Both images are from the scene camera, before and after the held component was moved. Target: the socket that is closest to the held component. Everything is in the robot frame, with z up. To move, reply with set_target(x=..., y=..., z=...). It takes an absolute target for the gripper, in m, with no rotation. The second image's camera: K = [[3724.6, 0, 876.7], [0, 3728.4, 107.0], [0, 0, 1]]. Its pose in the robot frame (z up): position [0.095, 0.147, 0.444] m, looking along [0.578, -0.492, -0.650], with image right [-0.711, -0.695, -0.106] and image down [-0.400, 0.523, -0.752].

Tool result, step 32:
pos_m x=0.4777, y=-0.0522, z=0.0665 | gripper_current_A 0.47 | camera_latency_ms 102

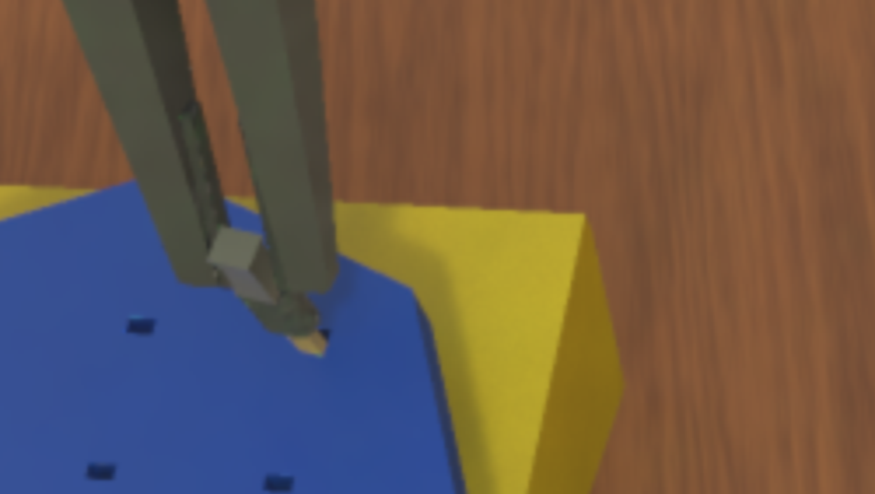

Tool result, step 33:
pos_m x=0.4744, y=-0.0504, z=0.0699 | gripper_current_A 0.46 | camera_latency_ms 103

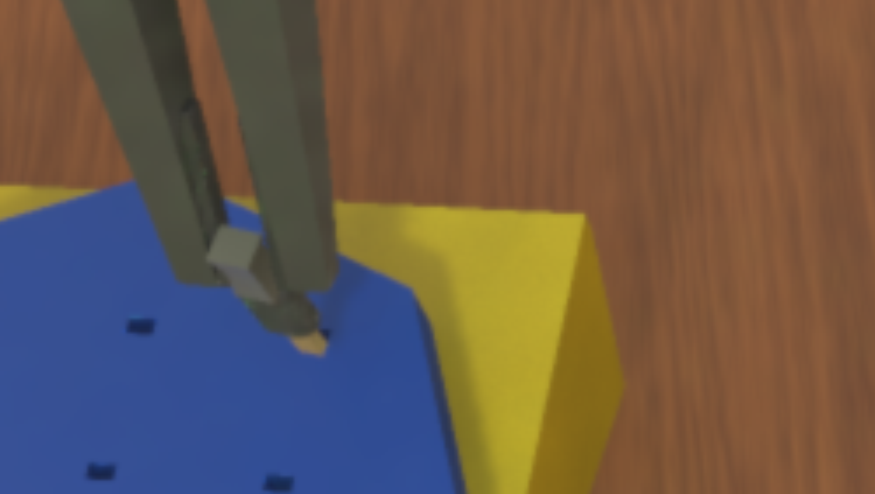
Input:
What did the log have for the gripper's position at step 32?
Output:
x=0.4777, y=-0.0522, z=0.0665
